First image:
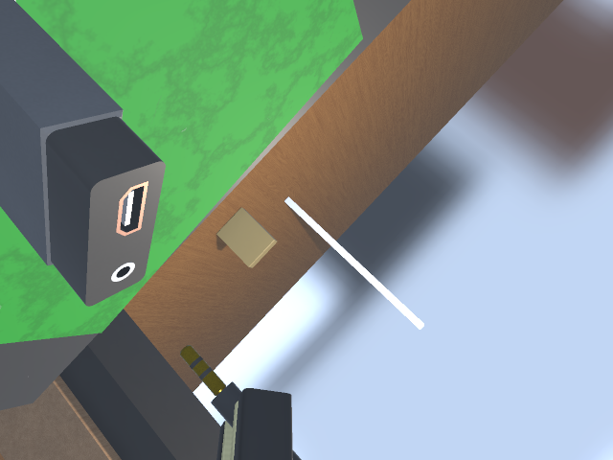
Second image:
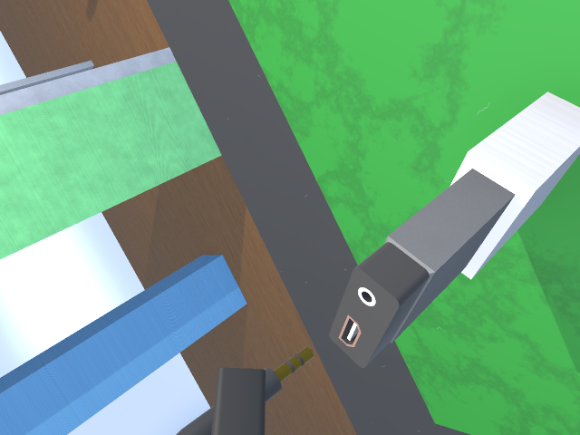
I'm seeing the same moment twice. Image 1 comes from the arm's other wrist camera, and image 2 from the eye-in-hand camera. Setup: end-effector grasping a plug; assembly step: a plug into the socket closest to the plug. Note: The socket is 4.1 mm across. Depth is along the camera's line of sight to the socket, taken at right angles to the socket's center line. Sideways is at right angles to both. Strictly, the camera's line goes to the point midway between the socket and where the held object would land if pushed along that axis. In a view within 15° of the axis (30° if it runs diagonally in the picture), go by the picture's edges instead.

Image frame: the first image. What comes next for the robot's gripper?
Tilt the plug's rear end 6° to the near side, pivoting on its tip. Move the plug 0.8 mm right. Then slide it straight in.
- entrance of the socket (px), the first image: [123, 271]
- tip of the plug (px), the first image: [184, 348]
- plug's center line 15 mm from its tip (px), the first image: [224, 395]
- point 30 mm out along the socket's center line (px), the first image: [195, 356]
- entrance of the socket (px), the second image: [366, 296]
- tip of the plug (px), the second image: [310, 351]
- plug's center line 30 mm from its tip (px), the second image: [223, 416]
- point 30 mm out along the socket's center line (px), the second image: [300, 355]
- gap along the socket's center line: 26.9 mm
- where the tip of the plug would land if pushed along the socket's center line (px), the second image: [368, 298]
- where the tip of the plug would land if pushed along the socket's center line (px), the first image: [120, 273]
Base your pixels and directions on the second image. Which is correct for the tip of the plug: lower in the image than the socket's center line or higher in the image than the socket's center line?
lower
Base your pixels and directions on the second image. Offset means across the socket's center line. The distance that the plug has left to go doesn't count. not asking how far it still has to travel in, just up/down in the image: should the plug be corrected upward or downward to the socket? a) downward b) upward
b
